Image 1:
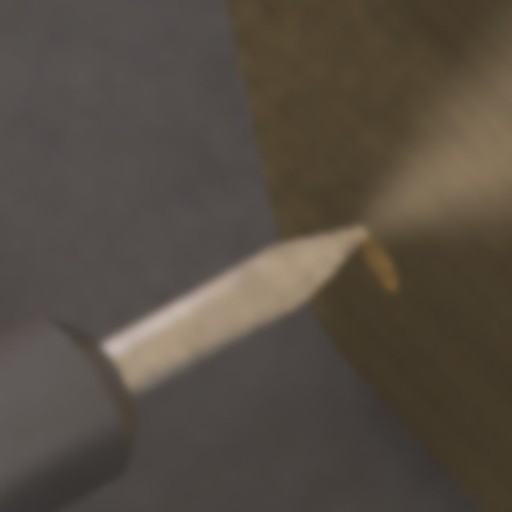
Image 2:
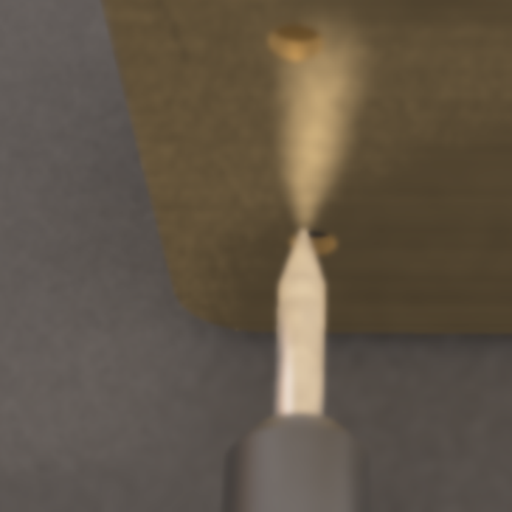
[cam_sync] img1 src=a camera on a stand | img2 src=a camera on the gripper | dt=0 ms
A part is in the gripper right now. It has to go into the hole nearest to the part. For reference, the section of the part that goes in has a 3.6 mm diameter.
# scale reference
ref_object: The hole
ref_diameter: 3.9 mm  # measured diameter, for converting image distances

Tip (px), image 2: [303, 231]
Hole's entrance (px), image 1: [378, 260]
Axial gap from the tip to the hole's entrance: 0.2 mm
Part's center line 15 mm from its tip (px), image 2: [299, 394]
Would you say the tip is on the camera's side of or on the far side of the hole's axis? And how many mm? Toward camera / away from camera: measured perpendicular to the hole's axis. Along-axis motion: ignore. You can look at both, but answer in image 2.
2.0 mm to the camera's side
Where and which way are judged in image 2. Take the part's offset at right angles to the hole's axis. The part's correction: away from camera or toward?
Away from the camera.
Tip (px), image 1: [363, 231]
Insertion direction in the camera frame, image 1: [0.78, -0.51, 0.35]
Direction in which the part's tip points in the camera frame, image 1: [0.75, -0.50, 0.43]
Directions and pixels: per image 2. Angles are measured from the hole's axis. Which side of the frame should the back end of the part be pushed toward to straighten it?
Left
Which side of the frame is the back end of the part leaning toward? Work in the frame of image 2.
Right
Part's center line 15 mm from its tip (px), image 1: [149, 353]
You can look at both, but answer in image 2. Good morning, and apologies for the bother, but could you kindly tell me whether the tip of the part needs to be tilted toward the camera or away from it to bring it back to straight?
Toward
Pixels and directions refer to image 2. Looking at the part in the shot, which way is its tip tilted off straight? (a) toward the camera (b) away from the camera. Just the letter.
b
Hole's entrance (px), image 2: [313, 243]
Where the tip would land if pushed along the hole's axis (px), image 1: [366, 229]
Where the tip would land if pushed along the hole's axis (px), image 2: [303, 229]
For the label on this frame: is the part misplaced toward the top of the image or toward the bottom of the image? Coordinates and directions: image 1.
Top
